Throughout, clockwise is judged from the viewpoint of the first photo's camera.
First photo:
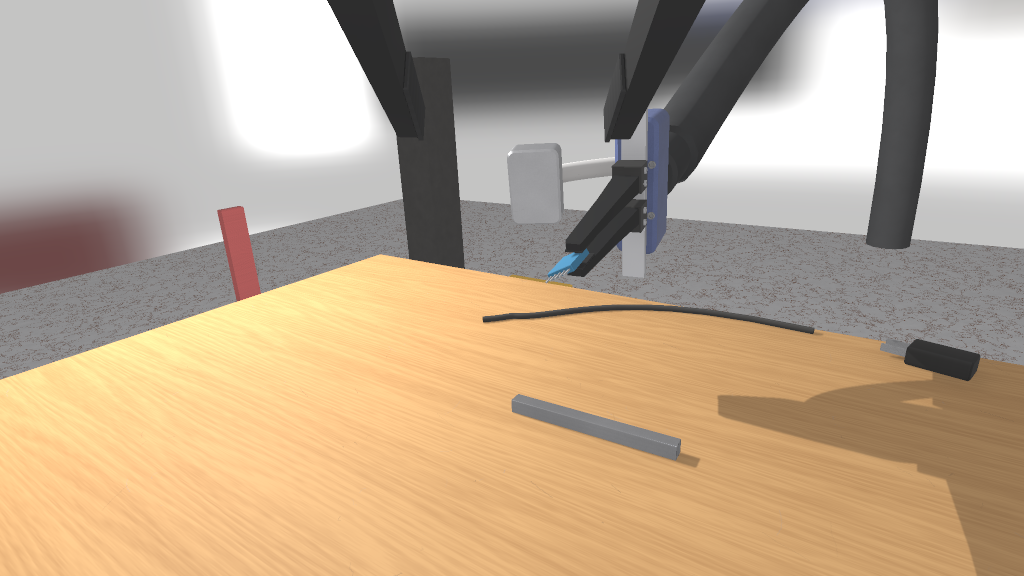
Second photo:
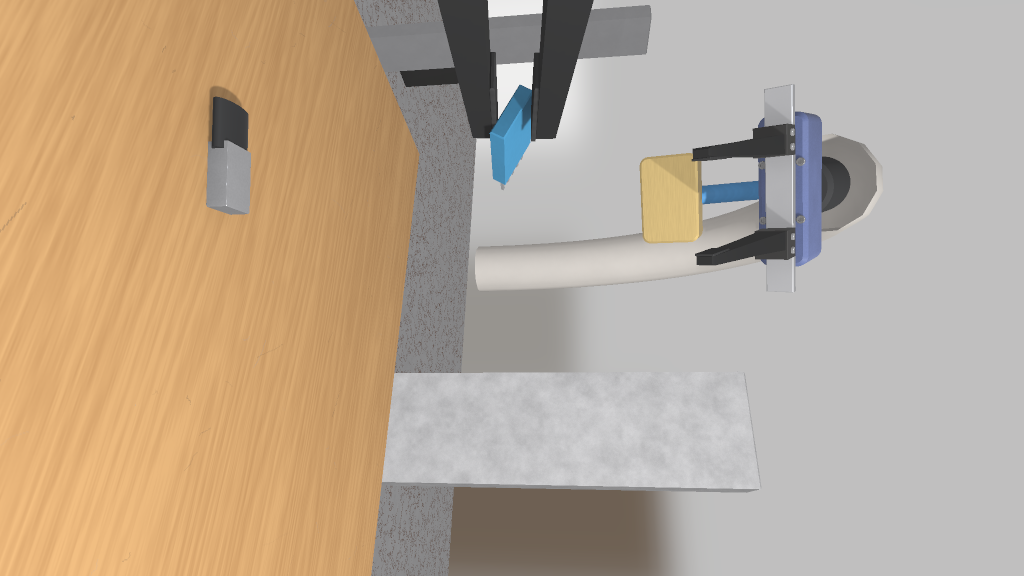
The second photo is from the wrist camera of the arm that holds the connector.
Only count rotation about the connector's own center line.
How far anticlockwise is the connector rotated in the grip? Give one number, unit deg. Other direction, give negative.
27.8
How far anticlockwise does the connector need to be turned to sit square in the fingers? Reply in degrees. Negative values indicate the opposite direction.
-27.8
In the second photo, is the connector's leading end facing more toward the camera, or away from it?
away
